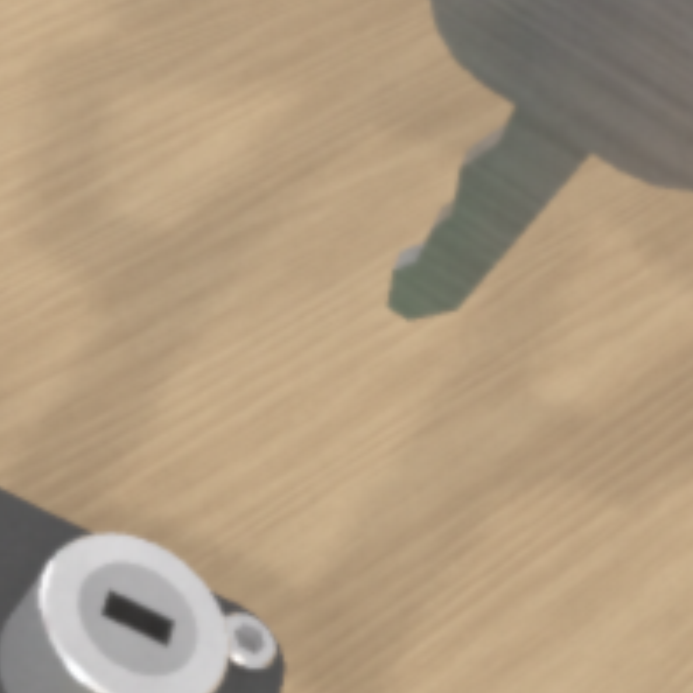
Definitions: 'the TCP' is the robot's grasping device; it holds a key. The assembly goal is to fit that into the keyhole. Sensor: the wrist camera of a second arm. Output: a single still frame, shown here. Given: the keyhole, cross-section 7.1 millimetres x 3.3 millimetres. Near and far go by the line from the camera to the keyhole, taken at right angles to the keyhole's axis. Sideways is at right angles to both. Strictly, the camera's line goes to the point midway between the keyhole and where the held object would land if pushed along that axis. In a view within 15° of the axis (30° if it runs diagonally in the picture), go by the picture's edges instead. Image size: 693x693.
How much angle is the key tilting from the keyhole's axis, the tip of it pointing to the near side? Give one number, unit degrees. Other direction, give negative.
0
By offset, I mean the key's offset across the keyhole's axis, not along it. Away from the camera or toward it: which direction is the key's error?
Away from the camera.
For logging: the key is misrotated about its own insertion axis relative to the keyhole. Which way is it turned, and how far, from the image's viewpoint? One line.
clockwise 8 degrees
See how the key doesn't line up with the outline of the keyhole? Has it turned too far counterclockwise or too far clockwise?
clockwise
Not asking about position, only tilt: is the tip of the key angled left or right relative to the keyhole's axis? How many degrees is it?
Right, 1 degree
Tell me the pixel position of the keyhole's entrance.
(138, 618)
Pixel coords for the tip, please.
(401, 304)
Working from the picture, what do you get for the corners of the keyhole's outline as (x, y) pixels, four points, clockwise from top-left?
(108, 589), (174, 621), (168, 647), (100, 615)
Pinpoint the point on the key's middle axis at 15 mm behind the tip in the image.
(520, 158)
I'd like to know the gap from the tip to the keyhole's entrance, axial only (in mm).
42.5 mm
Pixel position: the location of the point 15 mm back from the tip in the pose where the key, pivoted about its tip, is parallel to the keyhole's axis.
(523, 161)
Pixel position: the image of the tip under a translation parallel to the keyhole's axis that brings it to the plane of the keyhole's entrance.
(154, 595)
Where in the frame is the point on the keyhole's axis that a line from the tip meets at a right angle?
(385, 328)
